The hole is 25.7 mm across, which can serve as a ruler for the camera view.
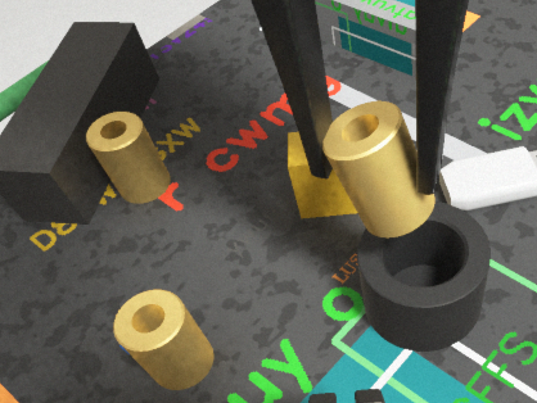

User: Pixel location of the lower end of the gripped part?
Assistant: [398, 209]

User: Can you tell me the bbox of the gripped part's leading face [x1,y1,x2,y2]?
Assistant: [363, 182, 434, 237]

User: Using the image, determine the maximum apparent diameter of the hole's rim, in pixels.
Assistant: 84 px

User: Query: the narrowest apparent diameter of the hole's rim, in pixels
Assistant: 67 px

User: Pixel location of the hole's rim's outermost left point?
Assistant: [381, 251]

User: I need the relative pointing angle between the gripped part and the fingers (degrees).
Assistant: 18°

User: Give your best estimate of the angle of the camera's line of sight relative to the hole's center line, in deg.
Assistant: 37°

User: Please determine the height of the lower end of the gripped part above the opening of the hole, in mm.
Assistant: 17.0 mm

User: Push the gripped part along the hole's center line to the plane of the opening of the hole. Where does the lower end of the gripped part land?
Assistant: [400, 246]

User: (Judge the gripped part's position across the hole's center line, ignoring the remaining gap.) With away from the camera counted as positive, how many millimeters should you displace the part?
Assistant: -1.8 mm

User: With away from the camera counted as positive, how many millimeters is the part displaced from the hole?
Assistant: 1.8 mm

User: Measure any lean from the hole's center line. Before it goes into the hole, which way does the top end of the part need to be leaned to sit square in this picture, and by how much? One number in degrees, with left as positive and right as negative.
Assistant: -18°

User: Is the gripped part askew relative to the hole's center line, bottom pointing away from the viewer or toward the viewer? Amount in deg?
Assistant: toward, 5°

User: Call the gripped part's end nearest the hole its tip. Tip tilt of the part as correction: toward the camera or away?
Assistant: As correction, the tip should be tilted 5° away from the camera.
